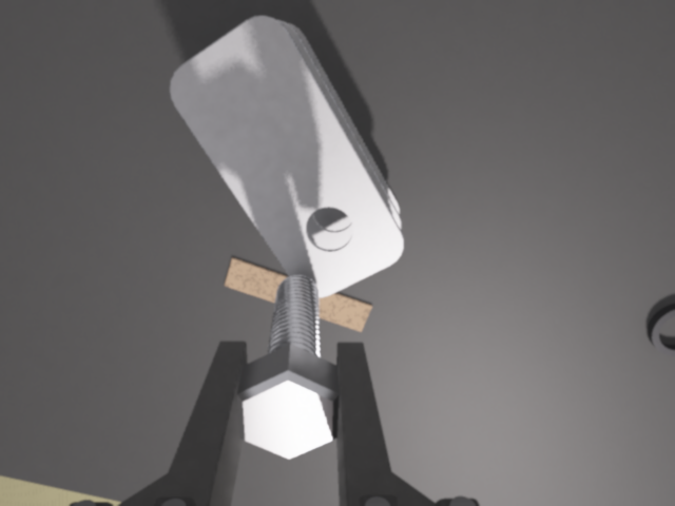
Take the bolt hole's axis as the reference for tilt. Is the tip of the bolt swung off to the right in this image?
No.
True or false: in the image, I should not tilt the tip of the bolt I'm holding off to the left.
True
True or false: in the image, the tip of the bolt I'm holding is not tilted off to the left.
False
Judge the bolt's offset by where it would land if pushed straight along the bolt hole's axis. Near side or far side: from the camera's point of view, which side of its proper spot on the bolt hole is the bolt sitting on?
Far side
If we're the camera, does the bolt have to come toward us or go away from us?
toward us
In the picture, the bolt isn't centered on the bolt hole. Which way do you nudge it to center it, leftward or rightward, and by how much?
Rightward, 5 mm
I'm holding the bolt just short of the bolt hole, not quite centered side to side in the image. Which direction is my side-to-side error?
Leftward.
